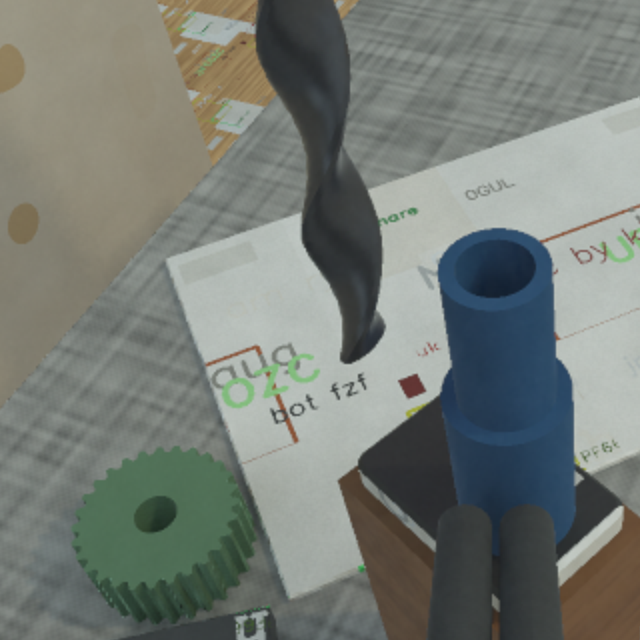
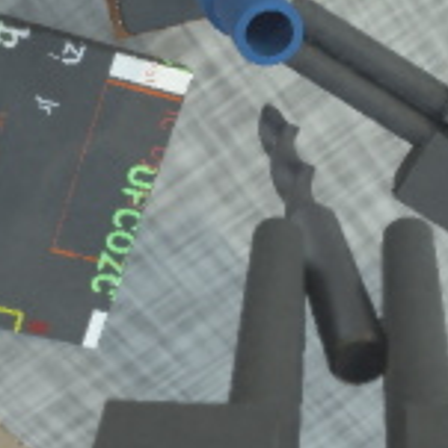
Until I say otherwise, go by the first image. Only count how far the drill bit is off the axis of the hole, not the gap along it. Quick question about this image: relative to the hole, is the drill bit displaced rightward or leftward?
It's displaced leftward.

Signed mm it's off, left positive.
15.3 mm

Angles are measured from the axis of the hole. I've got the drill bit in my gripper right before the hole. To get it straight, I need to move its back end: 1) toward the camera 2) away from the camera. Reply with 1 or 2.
1

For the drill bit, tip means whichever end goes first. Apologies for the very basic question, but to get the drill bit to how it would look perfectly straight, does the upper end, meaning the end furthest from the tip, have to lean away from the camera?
No

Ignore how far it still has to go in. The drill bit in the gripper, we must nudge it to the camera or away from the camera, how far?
Away from the camera, 8.1 mm.

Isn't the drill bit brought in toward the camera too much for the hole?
Yes
